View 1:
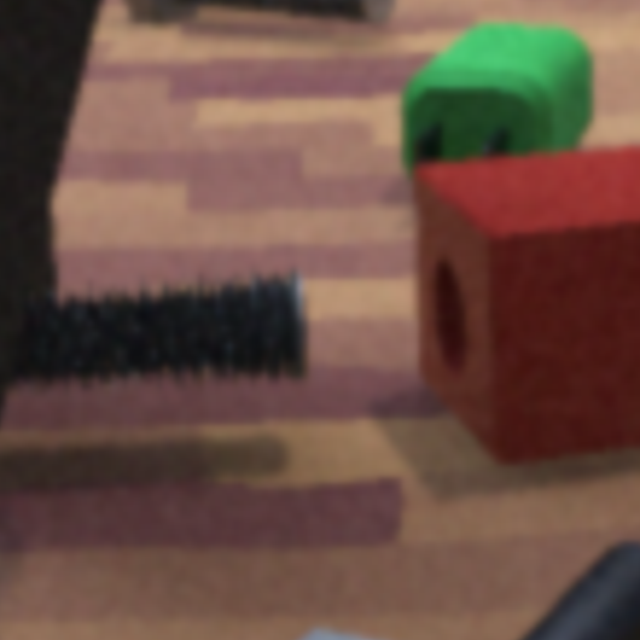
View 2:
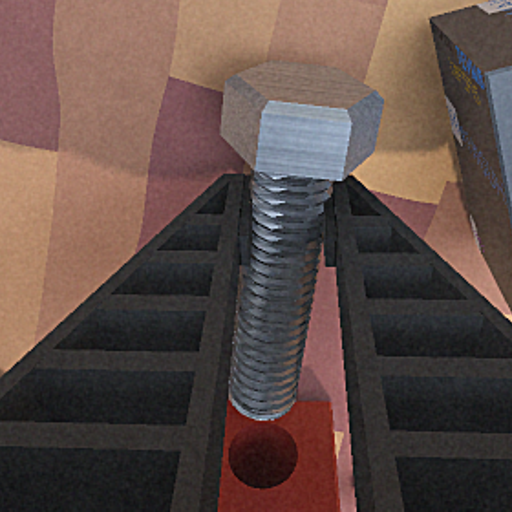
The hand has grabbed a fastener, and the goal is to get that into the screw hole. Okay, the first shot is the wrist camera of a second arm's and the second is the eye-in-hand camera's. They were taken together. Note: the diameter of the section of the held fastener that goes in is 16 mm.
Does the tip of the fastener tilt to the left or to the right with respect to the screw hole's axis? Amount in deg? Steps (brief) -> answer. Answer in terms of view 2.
Tip at [261, 390]
50 mm back along its center line: [289, 194]
If it were straight, that would be at [257, 193]
The difference has a component of 31.9 px to the right
At about 5.22 px/mm, that's 31.9 / 5.22 = 6.1 mm
Its rear end leans asin(6.1 / 50) = 7° that way, so its tip points to the left
Answer: left, 7°
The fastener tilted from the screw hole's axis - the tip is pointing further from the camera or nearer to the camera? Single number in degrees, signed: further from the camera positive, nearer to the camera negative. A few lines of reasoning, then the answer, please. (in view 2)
If it were straight, the fastener would be seen about 42° from end-on
It's seen about 42° from end-on
Its rear end leans 42 - 42 = 0°
Answer: 0
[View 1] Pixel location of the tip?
[302, 325]
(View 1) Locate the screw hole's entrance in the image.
[449, 317]
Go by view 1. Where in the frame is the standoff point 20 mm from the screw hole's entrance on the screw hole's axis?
[310, 332]
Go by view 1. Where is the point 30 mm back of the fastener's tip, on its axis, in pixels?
[84, 339]
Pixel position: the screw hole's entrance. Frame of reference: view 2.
[263, 453]
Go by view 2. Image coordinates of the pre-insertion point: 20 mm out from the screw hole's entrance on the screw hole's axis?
[261, 389]
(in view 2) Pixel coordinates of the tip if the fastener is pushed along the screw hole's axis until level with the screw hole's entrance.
[262, 458]
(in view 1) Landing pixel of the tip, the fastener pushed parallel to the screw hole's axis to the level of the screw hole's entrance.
[449, 309]
